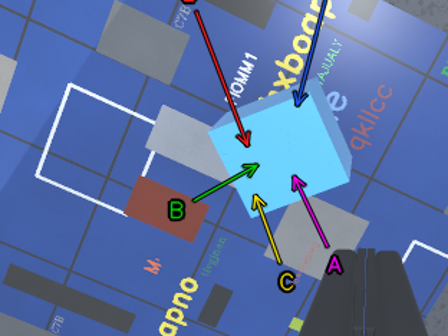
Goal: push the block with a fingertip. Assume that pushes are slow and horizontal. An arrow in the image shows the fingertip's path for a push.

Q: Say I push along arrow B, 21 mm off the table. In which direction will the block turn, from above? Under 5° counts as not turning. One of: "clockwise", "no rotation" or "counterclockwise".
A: no rotation
